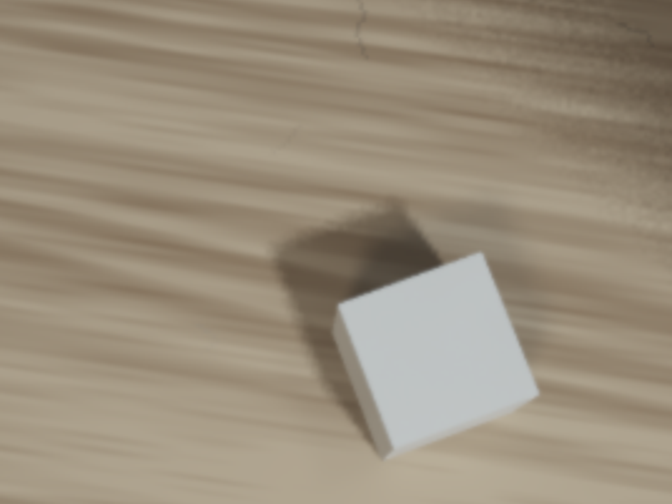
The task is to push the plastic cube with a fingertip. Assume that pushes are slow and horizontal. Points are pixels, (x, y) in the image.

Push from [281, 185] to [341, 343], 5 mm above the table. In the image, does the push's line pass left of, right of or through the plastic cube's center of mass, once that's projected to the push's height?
Left of it

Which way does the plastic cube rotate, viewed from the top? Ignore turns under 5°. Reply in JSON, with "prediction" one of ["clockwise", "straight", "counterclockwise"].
{"prediction": "counterclockwise"}
